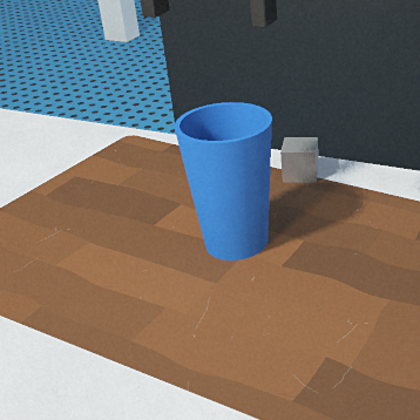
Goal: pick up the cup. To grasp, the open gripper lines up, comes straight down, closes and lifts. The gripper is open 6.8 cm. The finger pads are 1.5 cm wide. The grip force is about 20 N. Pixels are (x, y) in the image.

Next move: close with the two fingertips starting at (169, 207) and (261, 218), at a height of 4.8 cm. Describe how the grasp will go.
It slips out as the fingers close.
